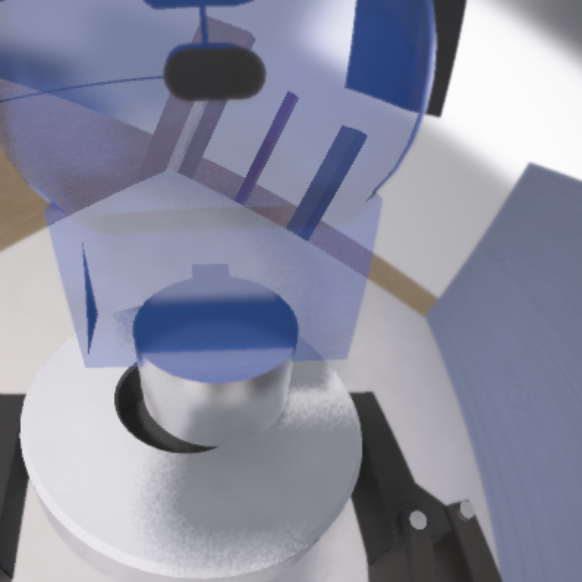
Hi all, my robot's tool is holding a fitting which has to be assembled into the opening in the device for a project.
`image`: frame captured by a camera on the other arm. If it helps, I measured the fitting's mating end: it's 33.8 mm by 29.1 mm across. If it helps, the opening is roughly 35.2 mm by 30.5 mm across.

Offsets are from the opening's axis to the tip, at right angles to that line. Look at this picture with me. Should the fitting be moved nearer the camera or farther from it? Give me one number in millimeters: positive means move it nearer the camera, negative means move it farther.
-7 mm

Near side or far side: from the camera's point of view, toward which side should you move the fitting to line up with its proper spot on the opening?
Far side

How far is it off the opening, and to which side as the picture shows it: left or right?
7 mm to the right

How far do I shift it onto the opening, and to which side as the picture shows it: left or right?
7 mm to the left

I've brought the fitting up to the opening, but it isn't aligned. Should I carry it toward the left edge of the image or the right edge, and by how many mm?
The left edge, 7 mm

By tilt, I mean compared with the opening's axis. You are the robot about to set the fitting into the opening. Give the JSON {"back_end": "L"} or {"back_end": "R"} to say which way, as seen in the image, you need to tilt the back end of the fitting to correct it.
{"back_end": "R"}

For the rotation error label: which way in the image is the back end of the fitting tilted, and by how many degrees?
Left, 6°

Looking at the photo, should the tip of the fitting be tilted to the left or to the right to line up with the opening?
To the left.

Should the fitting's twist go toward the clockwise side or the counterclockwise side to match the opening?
counterclockwise

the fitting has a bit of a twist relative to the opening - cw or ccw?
cw

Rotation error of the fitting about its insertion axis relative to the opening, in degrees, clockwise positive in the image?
+2
